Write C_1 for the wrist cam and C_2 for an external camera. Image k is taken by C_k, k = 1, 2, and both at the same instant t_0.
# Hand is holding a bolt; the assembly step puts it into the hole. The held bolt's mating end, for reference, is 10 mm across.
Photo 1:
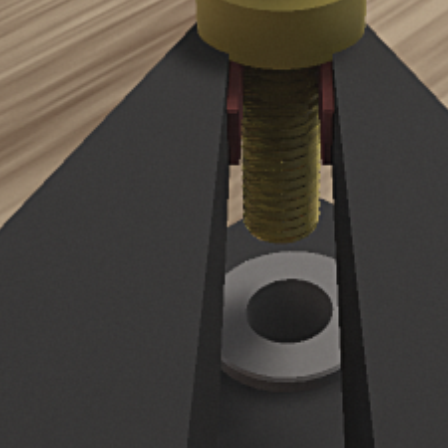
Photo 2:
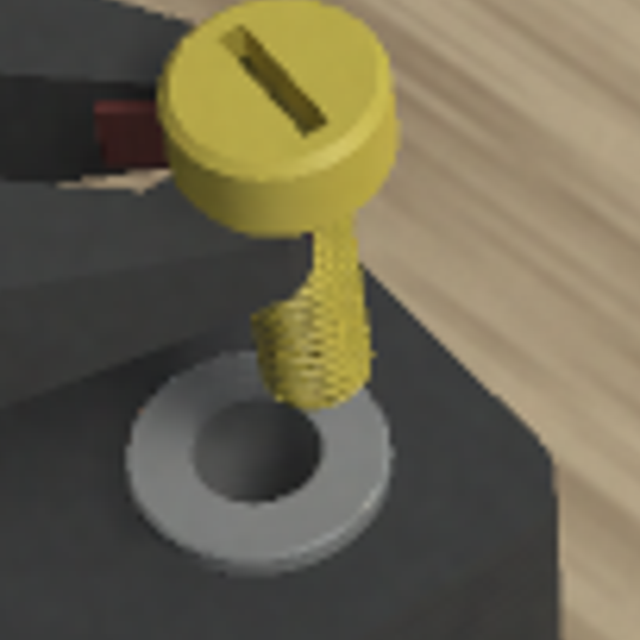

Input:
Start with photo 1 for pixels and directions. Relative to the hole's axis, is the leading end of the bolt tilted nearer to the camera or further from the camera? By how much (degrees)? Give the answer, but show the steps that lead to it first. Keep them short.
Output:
If it were straight, the bolt would be seen about 49° from end-on
It's seen about 47° from end-on
Its back end leans 49 - 47 = 2° nearer to the camera, so its leading end points further from the camera
Final answer: Further, 2°
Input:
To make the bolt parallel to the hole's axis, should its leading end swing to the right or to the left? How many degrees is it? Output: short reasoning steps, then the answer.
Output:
Leading end at (281, 219)
30 mm back along its center line: (281, 23)
If it were straight, that would be at (265, 18)
The difference has a component of 14.9 px to the right
At about 8.81 px/mm, that's 14.9 / 8.81 = 1.7 mm
Its back end leans asin(1.7 / 30) = 3° that way, so its leading end points to the left
Final answer: Right, 3°
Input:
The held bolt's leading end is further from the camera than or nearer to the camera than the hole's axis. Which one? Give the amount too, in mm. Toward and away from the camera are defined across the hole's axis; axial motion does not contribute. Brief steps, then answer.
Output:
Photo 1: leading end at (281, 219), hole at (289, 310)
Photo 2: leading end at (316, 365), hole at (257, 451)
Let g be the gap along the axis, d the offset away from photo 1's camera, and s the offset to the right in photo 1
s ≈ -0.2 mm
In photo 1 it looks 11.5 mm out along the axis: 0.7 g + 0.72 d = 11.5
In photo 2 it looks 5.6 mm across the axis (right is positive): 1.0 d - 0.07 s = 5.6
Solving: g = 10.7 mm, d = 5.6 mm
Final answer: Further, 5.6 mm
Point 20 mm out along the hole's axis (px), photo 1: (280, 191)
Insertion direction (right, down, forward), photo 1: [0.06, 0.84, 0.54]
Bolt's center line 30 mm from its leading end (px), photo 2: (283, 145)
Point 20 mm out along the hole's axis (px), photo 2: (243, 299)
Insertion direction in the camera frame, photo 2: [0.03, 0.76, 0.64]
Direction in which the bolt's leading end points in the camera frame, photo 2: [0.07, 0.72, 0.69]
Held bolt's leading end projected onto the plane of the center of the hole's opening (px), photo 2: (322, 446)
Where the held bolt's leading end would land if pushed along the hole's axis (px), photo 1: (285, 279)
